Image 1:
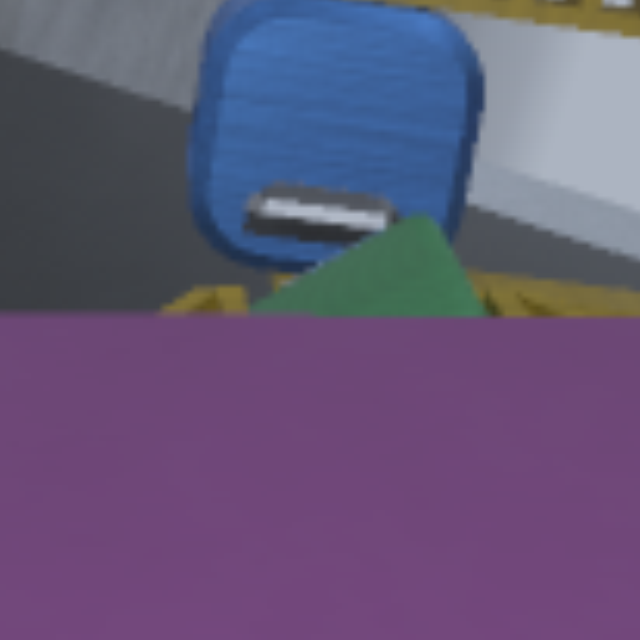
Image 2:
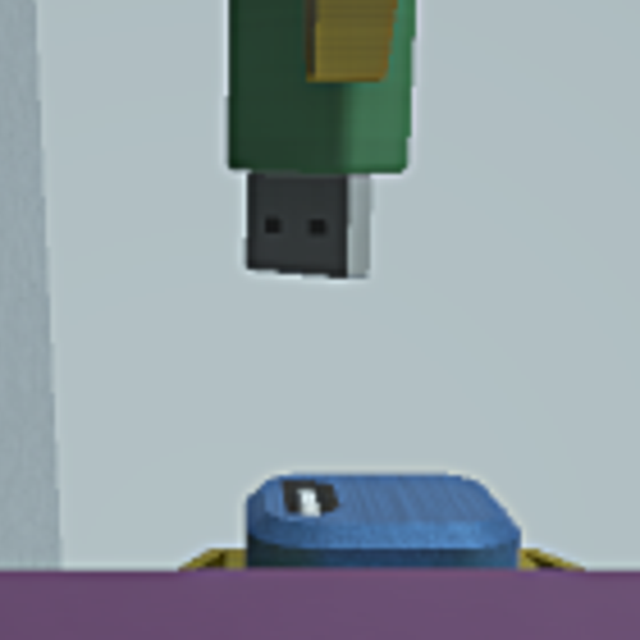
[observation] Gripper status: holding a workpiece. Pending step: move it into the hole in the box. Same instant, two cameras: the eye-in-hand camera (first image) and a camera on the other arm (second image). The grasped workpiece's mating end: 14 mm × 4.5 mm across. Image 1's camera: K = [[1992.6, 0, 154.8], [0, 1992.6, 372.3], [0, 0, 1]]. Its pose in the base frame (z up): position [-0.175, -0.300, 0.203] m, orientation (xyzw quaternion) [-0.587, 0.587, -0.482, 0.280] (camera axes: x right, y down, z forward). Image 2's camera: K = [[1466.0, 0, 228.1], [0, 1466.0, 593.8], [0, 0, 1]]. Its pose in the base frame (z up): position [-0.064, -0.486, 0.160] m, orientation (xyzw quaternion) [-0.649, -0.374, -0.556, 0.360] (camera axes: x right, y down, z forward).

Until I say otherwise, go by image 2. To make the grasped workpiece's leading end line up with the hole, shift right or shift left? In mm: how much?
0 mm
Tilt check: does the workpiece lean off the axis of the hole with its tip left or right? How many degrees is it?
left, 1 degree
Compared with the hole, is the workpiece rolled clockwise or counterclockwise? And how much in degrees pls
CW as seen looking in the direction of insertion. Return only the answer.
counterclockwise, 39 degrees
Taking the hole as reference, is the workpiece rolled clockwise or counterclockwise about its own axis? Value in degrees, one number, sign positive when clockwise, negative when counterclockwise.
-39
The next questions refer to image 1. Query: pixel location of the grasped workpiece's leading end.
[347, 277]
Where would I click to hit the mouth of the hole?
[325, 216]
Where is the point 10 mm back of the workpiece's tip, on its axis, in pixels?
[356, 309]
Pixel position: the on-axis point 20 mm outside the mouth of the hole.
[343, 272]
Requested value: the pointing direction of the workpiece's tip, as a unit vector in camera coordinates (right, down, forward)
[0.02, -0.29, 0.96]
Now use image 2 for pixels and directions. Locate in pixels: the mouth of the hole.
[310, 496]
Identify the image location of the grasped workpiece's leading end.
[312, 274]
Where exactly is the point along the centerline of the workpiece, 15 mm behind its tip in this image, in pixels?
[317, 102]
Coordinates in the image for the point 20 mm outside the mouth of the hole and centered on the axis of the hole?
[313, 285]
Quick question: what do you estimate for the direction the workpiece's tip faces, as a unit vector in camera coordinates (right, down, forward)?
[-0.01, 0.96, 0.28]
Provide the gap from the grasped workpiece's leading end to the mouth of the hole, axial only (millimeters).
21 mm
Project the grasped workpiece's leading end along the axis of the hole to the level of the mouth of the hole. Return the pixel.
[308, 497]
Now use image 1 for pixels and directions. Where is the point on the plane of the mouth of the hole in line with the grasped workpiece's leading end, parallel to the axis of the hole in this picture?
[328, 218]
